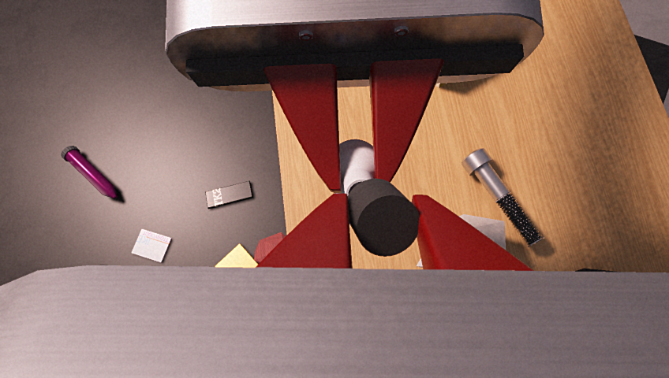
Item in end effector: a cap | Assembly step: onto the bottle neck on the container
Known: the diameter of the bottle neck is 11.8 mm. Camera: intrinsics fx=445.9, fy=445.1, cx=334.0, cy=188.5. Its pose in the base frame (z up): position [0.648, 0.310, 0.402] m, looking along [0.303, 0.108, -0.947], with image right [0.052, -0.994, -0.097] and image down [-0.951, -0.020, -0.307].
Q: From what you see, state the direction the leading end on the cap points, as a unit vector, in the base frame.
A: [0.56, 0.28, -0.78]

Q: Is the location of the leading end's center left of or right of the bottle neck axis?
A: Right

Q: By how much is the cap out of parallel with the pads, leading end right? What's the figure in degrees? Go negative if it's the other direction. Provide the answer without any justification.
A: -9

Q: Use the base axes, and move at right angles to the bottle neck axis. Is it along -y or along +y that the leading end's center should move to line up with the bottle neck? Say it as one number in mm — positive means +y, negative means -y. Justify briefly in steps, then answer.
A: Move right ≈ -2.5 mm, along [0.28, -0.96, 0.05]
Move farther from the camera ≈ 5.4 mm, along [-0.77, -0.26, -0.58]
y: -2.5 × -0.96 + 5.4 × -0.26 = 1.0 mm
=> 1.0

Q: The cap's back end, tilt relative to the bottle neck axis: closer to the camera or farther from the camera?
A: Farther

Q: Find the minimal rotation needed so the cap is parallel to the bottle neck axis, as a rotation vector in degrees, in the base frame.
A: [-7, 0, -5]

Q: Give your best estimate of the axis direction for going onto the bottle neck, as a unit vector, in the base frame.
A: [0.57, 0.13, -0.81]

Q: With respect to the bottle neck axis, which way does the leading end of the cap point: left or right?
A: Left

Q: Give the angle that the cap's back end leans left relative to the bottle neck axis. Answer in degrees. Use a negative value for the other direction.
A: -8

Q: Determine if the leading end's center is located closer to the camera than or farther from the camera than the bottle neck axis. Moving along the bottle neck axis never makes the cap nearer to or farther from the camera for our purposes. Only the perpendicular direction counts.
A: Closer
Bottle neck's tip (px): (361, 194)
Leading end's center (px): (373, 206)
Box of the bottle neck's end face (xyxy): [345, 178, 378, 210]
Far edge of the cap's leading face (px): (379, 231)
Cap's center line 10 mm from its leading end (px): (382, 218)
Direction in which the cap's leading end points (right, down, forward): [-0.17, -0.29, 0.94]
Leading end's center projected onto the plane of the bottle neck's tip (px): (364, 178)
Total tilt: 9 degrees
